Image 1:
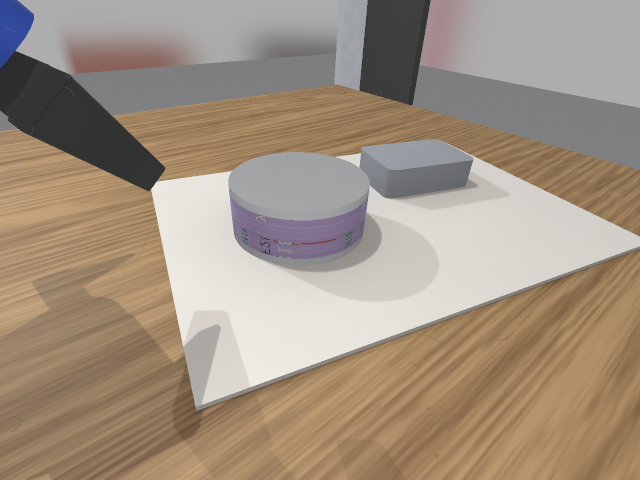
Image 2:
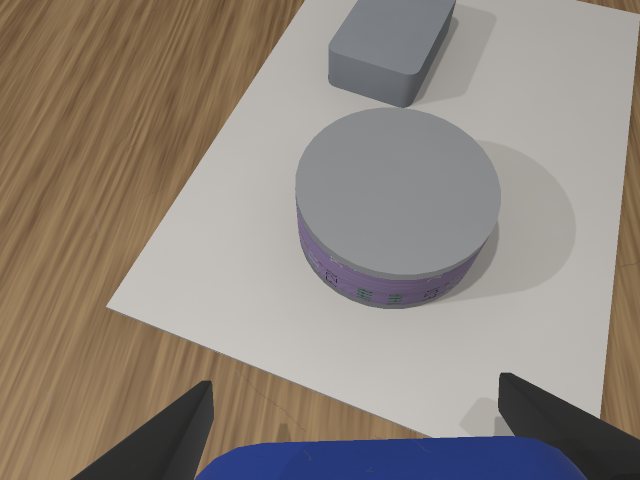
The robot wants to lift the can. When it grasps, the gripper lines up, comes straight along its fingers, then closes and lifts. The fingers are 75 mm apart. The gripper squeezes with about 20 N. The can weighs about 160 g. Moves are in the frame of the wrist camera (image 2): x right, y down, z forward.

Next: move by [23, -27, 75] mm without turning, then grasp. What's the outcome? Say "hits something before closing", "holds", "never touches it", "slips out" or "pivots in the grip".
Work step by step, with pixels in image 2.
Open fingertips: [309, 276] and [488, 271]
Their height above the table: 16 mm
Way in: clear.
The fingers overlap it by 21 mm from their tips.
They meet a corner or a slope.
That's too steep for friction to hold.
Answer: slips out
